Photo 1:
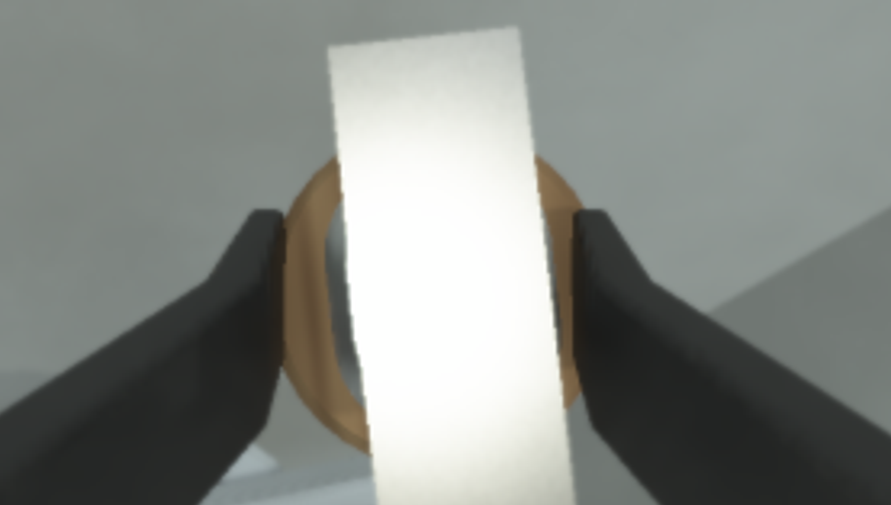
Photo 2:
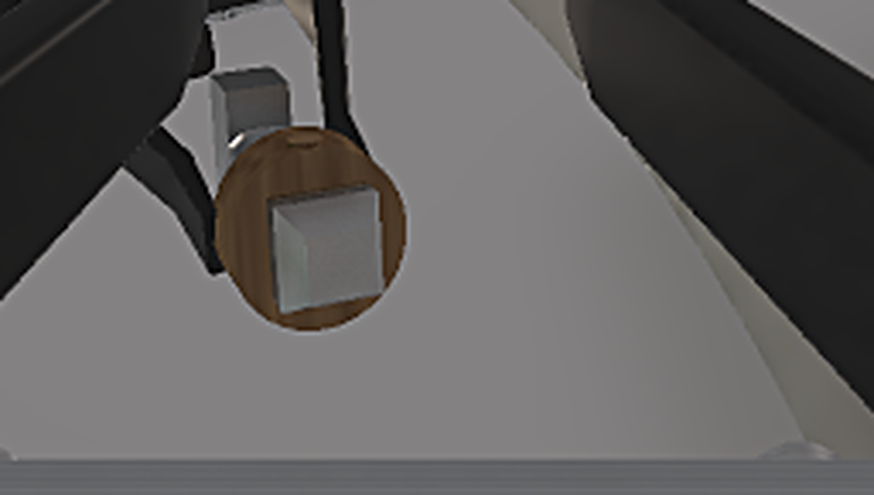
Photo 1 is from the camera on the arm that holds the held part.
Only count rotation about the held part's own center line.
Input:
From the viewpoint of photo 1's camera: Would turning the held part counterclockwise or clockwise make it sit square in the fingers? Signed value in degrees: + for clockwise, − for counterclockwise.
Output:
6
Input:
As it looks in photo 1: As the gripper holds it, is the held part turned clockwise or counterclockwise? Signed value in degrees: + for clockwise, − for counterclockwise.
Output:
-6
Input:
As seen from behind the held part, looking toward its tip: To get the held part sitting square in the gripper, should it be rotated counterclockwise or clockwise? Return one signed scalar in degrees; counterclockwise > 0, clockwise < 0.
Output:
-6
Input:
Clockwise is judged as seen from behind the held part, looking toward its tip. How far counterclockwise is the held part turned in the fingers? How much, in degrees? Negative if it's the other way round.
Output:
6
